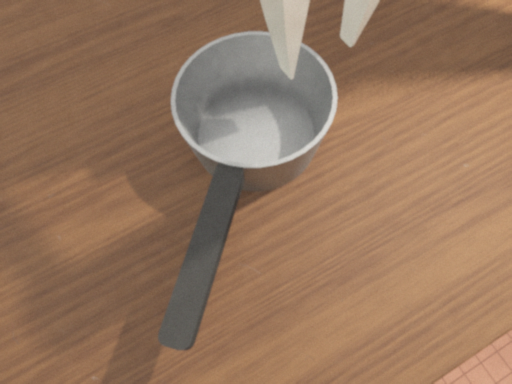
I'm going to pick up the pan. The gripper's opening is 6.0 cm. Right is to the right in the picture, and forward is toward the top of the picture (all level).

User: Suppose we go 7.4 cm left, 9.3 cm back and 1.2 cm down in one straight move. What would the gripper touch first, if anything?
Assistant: The pan
